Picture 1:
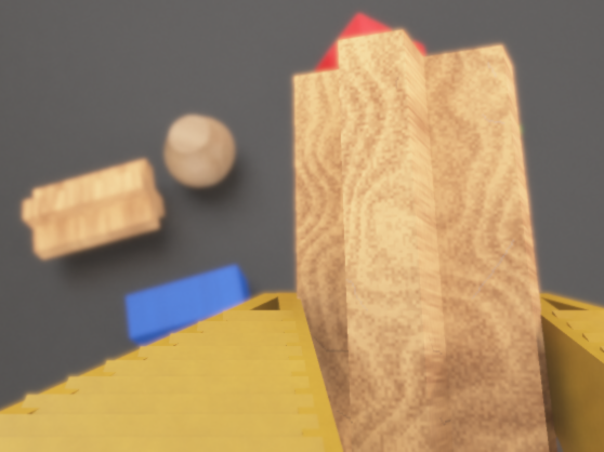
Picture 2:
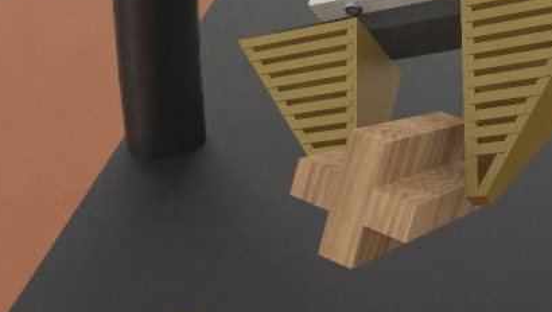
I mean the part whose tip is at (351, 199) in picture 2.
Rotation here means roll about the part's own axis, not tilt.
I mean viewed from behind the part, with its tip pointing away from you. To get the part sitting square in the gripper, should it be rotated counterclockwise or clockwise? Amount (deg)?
clockwise, 26 deg
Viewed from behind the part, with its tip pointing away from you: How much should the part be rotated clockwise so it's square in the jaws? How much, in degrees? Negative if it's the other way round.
26
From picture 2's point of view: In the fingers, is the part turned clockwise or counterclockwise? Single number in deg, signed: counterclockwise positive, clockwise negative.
-26
